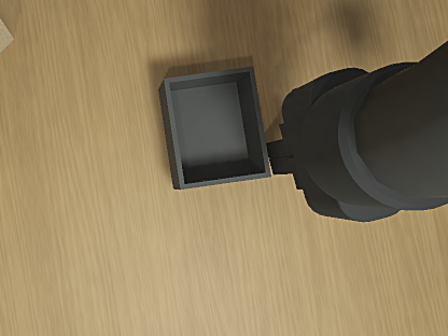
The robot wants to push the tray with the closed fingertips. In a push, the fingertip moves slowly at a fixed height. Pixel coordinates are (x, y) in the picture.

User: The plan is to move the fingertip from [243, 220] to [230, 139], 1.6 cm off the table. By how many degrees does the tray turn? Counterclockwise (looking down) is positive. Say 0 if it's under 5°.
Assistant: 16
